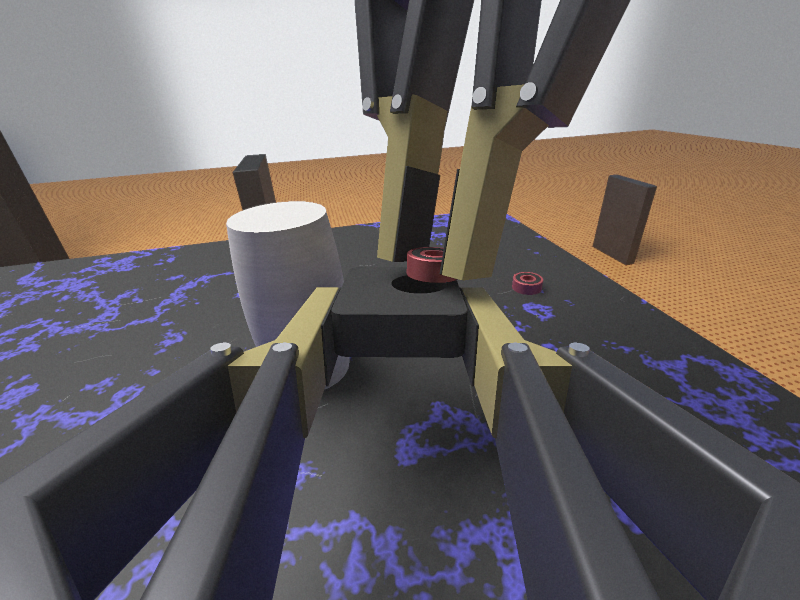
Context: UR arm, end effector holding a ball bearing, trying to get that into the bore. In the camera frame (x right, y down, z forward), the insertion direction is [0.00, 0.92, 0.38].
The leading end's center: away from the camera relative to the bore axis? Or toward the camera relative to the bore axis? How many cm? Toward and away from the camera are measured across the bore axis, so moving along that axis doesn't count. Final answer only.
Away, 0.24 cm
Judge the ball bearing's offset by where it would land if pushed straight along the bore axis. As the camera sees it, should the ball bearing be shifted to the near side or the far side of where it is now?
the near side
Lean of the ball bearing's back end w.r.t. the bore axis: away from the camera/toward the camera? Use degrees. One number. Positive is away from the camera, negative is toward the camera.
0.7
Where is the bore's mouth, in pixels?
(419, 283)
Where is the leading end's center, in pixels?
(433, 273)
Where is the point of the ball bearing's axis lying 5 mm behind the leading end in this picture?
(434, 261)
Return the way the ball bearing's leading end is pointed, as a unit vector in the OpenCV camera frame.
[-0.02, 0.93, 0.37]
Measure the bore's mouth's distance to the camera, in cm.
14.7 cm
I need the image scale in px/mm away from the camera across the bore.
0.9
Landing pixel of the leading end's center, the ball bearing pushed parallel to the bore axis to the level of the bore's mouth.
(433, 281)
